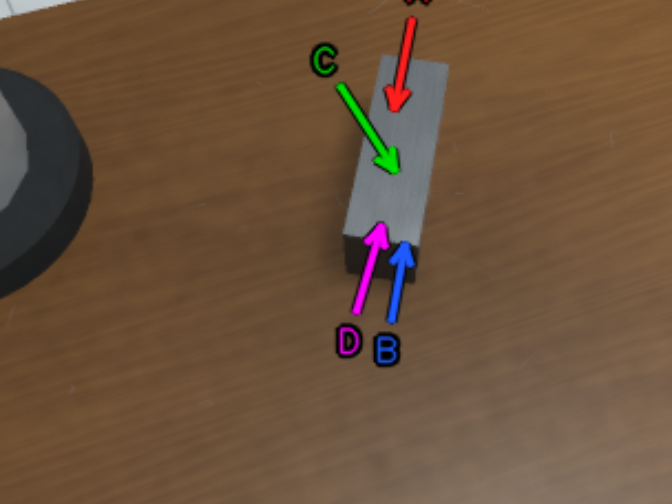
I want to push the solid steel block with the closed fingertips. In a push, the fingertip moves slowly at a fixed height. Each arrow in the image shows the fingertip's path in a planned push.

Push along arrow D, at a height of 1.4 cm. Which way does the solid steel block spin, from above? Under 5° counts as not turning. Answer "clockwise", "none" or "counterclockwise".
none
